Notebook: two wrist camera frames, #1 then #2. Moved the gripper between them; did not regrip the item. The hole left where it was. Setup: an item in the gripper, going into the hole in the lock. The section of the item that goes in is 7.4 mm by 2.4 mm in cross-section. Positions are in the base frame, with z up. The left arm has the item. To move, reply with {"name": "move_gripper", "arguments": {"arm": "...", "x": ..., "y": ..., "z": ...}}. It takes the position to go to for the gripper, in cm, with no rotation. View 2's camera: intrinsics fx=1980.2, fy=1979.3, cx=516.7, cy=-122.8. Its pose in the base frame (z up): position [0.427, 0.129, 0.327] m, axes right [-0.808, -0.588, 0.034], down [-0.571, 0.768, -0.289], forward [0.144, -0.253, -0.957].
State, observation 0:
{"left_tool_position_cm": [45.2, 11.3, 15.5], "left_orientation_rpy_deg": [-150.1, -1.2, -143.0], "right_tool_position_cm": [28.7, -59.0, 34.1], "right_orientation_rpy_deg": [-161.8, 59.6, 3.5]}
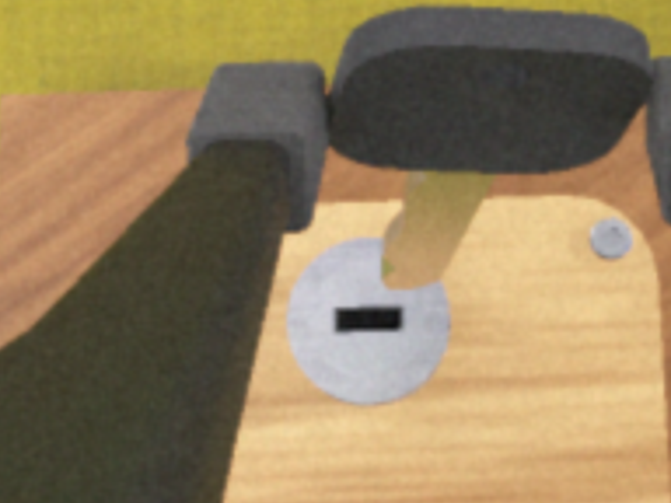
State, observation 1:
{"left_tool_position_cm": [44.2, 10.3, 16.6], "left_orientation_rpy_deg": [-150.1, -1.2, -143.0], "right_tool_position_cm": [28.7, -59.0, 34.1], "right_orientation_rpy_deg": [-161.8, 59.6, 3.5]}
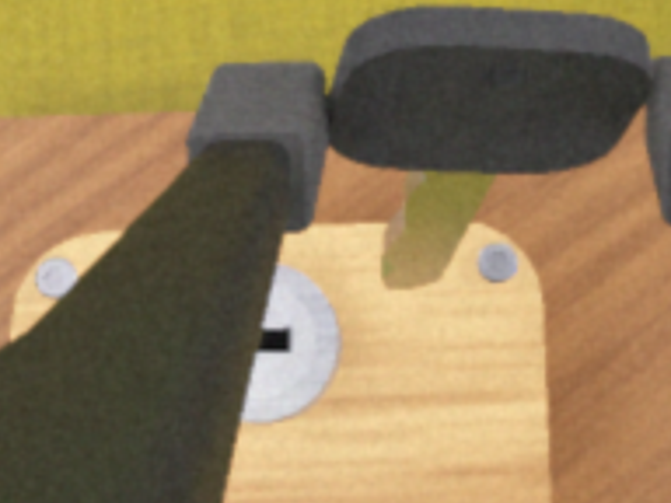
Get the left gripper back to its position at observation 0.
{"name": "move_gripper", "arguments": {"arm": "left", "x": 45.2, "y": 11.3, "z": 15.5}}
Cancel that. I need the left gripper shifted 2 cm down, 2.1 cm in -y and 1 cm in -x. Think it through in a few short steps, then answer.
Now at [44.2, 10.3, 16.6]
Move by [-1.0, -2.1, -2.0]
x: 44.2 - 1.0 = 43.2
y: 10.3 - 2.1 = 8.2
z: 16.6 - 2.0 = 14.6
Answer: {"name": "move_gripper", "arguments": {"arm": "left", "x": 43.2, "y": 8.2, "z": 14.6}}
